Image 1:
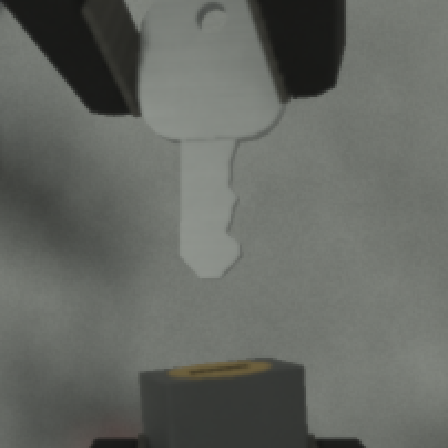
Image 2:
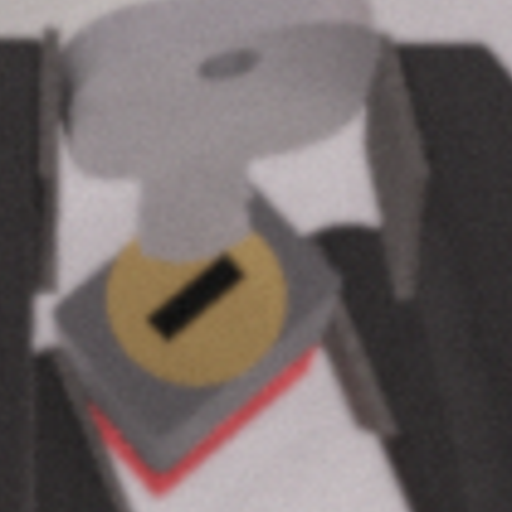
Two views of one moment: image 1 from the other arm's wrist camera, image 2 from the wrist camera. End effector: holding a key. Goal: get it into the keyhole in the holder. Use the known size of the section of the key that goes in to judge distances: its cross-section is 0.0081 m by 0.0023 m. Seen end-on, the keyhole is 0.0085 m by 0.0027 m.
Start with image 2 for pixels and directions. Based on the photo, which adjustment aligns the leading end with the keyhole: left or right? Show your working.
Leading end at x=191, y=246, keyhole at x=196, y=297
Gap along the axis ≈ 12.2 mm
Pushed straight in, it lands at x=188, y=283
Its miss has a component of 7.9 px left
Scale that way ≈ 12.71 px/mm
Offset = 7.9 / 12.71 = 0.6 mm
Answer: Right

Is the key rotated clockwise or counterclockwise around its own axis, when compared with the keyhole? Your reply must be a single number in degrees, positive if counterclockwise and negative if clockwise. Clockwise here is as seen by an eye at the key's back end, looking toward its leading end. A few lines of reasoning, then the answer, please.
Across its leading end, its midline runs from x=175, y=249 to x=207, y=243
Matched to the keyhole, that would run from x=178, y=255 to x=203, y=236
So it's rolled about 29° clockwise
Answer: -29

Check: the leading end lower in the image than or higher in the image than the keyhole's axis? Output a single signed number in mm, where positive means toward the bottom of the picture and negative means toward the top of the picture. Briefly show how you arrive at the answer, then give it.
Leading end at x=191, y=246, keyhole at x=196, y=297
Gap along the axis ≈ 12.2 mm
Pushed straight in, it lands at x=188, y=283
Its miss has a component of 13.7 px toward the top of the picture
Scale that way ≈ 12.32 px/mm
Offset = 13.7 / 12.32 = 1.1 mm
Answer: -1.1

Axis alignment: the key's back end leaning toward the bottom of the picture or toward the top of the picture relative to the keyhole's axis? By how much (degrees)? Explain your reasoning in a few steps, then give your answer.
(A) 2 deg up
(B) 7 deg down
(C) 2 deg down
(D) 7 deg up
Leading end at x=191, y=246
30 mm back along its center line: x=218, y=67
If it were straight, that would be at x=201, y=126
The difference has a component of 59.8 px toward the top of the picture
At about 15.32 px/mm, that's 59.8 / 15.32 = 3.9 mm
Its back end leans asin(3.9 / 30) = 7° that way, so its leading end points toward the bottom of the picture
Answer: D

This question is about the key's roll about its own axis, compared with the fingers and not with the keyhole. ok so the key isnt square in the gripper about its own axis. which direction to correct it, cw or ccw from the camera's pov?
cw

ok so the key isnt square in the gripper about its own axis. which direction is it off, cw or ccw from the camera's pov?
ccw

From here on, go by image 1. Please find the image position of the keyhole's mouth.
x=219, y=369

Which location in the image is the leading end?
x=211, y=278

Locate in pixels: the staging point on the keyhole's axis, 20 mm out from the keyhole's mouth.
x=208, y=219

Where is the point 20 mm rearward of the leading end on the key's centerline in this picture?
x=212, y=127

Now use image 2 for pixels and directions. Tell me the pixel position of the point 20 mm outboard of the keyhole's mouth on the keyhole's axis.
x=202, y=234

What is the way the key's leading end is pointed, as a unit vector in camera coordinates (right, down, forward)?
[0.00, 0.45, 0.89]

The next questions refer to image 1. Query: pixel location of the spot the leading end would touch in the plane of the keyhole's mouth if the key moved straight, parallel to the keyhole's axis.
x=217, y=368

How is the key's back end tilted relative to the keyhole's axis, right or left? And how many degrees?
5 deg right

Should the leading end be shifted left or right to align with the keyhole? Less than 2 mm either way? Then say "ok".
ok

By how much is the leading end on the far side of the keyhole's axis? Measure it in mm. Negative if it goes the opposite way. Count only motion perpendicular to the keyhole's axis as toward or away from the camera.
1.3
